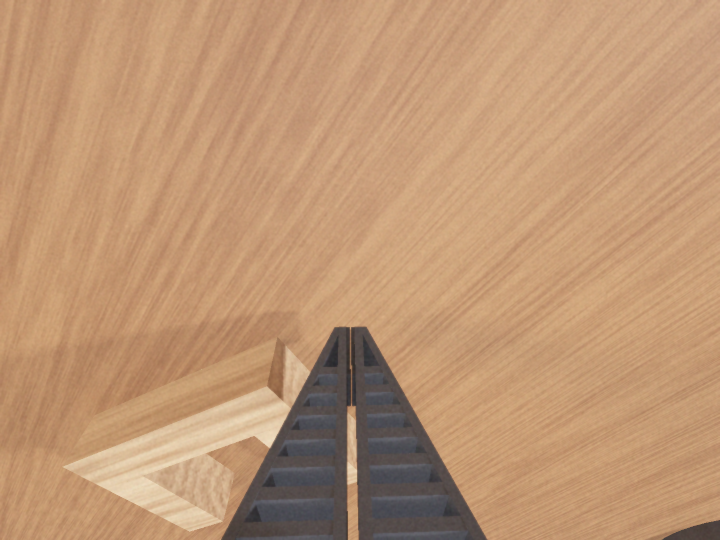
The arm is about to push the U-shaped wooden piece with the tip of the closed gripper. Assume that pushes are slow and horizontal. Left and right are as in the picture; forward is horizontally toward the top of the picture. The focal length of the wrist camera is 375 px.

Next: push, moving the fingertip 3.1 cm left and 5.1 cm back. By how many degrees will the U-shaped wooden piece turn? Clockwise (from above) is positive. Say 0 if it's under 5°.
10

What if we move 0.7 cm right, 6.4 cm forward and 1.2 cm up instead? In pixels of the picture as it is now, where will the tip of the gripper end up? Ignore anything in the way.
[375, 188]

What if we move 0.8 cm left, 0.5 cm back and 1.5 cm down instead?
[331, 325]
